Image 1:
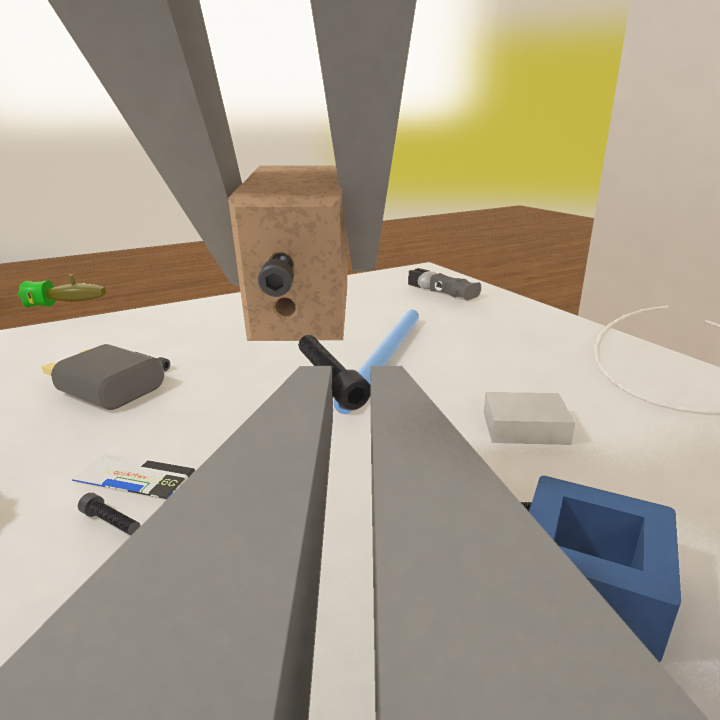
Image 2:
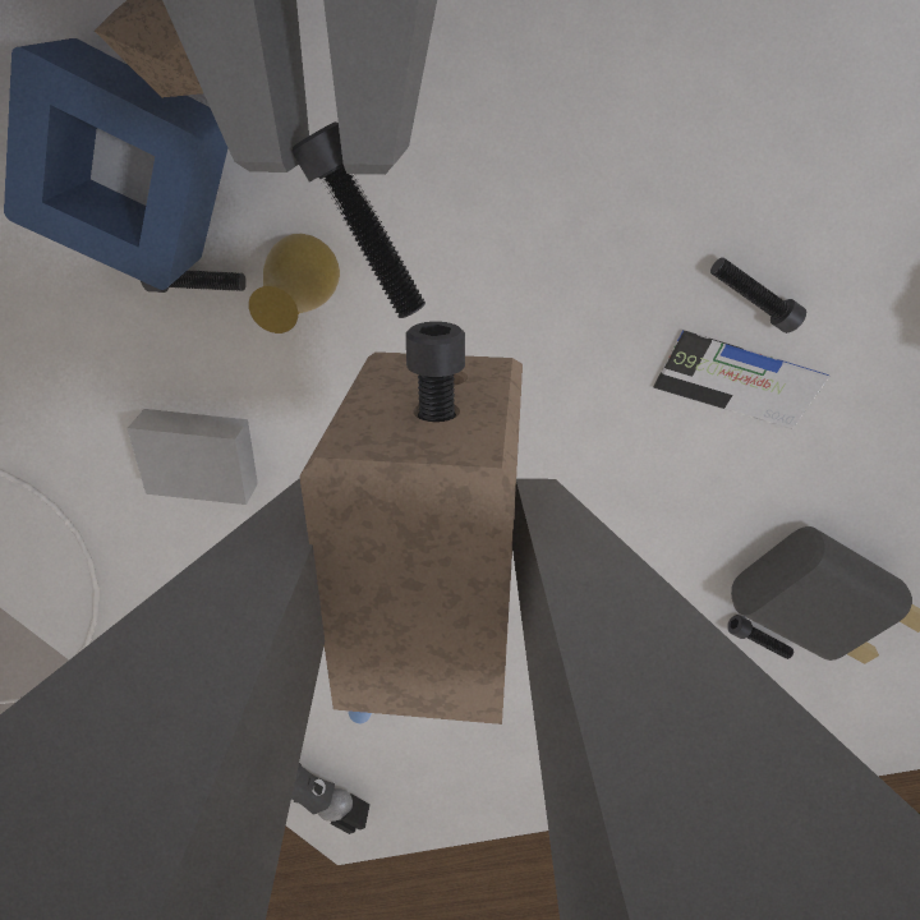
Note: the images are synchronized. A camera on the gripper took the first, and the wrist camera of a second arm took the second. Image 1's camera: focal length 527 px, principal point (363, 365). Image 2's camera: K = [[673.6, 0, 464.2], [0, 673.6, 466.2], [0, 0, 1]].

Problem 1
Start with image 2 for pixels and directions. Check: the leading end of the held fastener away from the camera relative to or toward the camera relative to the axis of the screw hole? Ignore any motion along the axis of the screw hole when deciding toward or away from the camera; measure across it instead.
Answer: Away
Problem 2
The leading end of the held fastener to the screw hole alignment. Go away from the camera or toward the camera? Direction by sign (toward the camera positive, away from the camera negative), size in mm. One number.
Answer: +6.9
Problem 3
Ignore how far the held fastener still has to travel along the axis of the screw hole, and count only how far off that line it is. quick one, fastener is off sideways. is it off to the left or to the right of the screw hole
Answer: to the left
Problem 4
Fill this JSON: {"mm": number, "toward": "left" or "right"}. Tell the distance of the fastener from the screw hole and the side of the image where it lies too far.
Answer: {"mm": 5.1, "toward": "left"}
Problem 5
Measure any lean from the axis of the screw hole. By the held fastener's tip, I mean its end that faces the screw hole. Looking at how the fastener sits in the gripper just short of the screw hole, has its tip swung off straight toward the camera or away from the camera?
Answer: Its tip has swung 3° toward the camera.
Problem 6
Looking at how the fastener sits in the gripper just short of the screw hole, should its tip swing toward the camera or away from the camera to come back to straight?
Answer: Its tip should swing 3° away from the camera.
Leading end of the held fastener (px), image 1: (306, 343)
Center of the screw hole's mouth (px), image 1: (285, 307)
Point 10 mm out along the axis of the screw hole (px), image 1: (279, 324)
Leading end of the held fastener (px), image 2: (412, 310)
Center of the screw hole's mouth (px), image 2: (446, 377)
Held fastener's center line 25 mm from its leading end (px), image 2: (324, 152)
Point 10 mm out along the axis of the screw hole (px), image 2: (446, 313)
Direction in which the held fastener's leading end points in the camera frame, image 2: [0.45, 0.77, 0.44]
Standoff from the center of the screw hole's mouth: 8.2 mm
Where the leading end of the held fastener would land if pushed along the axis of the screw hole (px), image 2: (414, 360)
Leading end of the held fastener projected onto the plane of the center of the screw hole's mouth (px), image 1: (309, 328)
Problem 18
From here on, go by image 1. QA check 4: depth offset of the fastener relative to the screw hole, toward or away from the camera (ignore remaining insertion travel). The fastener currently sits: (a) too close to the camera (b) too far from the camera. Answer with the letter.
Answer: b
